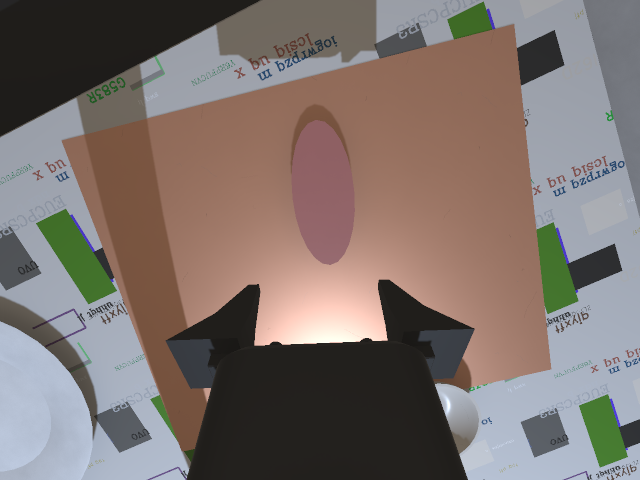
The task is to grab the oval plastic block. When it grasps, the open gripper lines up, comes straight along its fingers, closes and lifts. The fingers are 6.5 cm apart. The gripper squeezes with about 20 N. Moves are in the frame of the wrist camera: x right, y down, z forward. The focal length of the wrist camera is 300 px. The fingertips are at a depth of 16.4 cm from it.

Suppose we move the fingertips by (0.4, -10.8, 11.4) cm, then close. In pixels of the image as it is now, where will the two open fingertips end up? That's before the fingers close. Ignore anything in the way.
(289, 151) and (359, 149)

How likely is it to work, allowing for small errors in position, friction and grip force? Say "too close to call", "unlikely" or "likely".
likely

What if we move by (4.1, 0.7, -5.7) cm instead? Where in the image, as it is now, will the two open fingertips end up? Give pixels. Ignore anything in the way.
(341, 333) and (522, 326)

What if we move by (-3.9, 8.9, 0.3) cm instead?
(190, 445) and (307, 440)

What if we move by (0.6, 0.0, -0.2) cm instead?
(269, 288) and (389, 283)

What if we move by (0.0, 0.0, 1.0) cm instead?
(263, 284) and (374, 280)
